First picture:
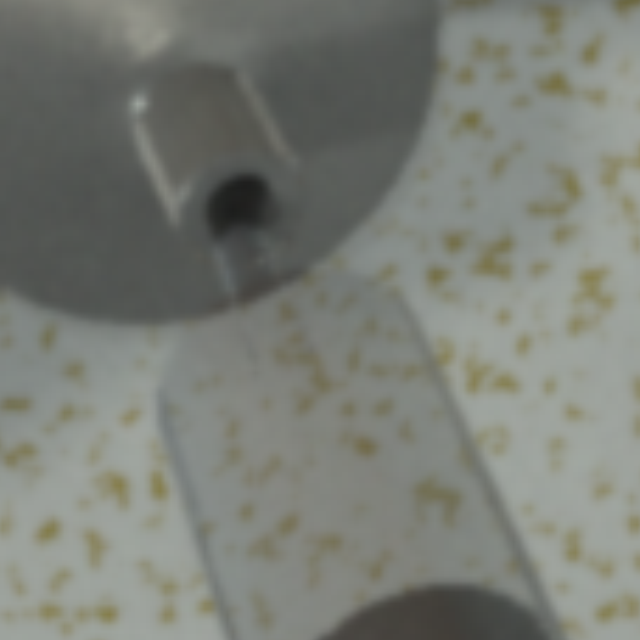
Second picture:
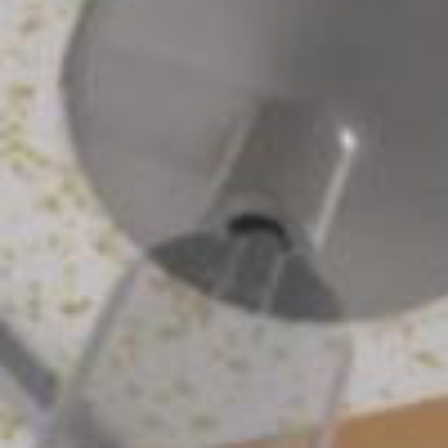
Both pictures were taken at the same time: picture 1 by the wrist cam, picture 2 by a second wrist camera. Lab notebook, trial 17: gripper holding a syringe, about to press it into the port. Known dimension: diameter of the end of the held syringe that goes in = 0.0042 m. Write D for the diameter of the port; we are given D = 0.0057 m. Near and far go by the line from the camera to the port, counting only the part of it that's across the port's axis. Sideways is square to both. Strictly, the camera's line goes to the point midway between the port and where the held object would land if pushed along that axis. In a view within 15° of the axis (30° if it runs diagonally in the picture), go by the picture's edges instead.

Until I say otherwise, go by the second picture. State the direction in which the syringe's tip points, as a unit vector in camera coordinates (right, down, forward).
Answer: [0.33, -0.51, 0.80]
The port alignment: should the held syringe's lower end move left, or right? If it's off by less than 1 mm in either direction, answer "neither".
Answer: neither
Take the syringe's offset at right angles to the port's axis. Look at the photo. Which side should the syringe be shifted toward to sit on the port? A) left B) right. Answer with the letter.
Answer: A
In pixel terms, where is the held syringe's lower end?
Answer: (261, 248)
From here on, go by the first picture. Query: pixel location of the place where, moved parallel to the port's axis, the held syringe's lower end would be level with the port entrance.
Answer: (231, 229)
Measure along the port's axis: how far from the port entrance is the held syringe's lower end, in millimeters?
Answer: 3 mm
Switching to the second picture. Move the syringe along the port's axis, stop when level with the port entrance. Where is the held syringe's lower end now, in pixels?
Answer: (268, 232)
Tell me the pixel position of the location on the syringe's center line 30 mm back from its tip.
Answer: (188, 437)
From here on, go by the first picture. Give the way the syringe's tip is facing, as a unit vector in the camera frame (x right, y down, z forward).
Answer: [-0.32, -0.38, 0.87]
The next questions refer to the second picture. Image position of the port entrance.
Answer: (254, 244)
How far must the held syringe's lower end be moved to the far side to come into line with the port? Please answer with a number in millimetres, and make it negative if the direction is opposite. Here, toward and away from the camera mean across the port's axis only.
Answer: +1
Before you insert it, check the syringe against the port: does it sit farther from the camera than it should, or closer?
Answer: Closer
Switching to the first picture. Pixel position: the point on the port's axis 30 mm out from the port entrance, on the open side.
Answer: (353, 430)
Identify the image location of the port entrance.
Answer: (243, 210)
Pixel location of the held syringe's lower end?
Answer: (239, 245)
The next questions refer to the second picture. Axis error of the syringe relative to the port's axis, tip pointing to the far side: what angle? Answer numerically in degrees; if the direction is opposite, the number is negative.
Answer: +6
